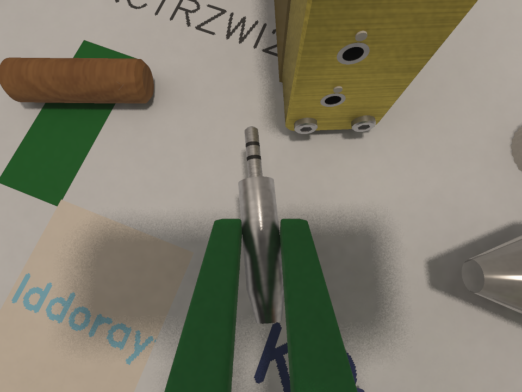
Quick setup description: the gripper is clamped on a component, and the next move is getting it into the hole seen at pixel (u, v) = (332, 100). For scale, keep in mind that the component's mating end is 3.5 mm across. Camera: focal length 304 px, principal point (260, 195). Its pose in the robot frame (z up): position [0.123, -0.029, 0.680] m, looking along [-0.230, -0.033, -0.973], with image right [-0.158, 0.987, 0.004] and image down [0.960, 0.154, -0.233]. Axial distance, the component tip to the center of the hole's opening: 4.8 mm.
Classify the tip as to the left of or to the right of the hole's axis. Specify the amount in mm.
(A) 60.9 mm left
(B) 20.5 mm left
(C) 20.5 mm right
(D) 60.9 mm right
B
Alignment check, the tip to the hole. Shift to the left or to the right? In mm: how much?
Right, 20.5 mm
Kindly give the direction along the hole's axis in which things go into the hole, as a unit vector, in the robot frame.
[-0.98, -0.20, 0.00]
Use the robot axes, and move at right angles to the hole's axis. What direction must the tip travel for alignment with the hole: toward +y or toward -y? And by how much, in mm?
+y, 19.8 mm
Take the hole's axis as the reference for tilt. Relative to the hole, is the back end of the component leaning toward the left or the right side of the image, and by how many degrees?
Toward the right side, 3 degrees
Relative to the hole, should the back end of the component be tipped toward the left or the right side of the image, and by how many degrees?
Toward the left side, 3 degrees
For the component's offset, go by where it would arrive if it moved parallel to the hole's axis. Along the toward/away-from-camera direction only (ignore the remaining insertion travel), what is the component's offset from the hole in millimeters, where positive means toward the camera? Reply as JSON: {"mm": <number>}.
{"mm": -1.2}
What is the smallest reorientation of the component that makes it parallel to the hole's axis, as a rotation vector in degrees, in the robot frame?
[0, 0, -3]
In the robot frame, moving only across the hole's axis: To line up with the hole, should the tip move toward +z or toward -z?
+z
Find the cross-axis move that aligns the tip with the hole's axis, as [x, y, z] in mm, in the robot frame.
[-4.0, 19.8, 3.9]
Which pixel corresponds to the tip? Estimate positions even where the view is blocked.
(251, 128)
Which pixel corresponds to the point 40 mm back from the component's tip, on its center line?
(266, 294)
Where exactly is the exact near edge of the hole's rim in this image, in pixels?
(333, 95)
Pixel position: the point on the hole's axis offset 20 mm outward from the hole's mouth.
(341, 179)
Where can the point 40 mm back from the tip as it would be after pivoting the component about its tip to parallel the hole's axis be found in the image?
(257, 295)
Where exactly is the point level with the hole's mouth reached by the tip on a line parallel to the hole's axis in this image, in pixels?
(250, 111)
